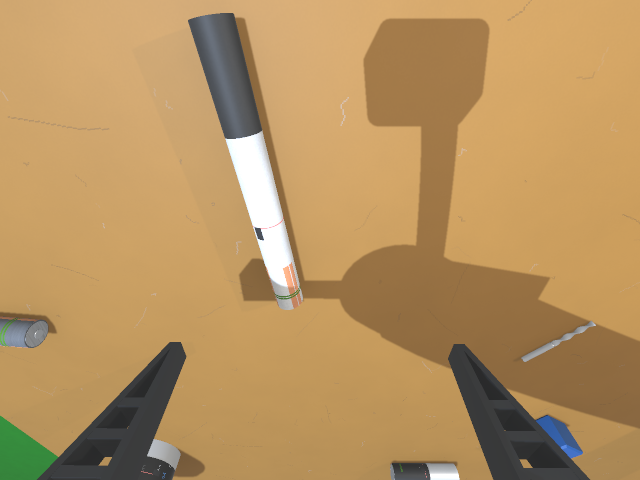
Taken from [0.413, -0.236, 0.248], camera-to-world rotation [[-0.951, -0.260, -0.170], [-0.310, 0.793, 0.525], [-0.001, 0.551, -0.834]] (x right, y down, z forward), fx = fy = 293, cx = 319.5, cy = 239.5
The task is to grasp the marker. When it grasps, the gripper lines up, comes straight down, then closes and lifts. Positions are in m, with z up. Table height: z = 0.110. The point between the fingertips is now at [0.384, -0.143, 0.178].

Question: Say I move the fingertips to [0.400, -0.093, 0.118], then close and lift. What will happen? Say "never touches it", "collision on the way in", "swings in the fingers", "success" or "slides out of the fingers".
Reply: never touches it
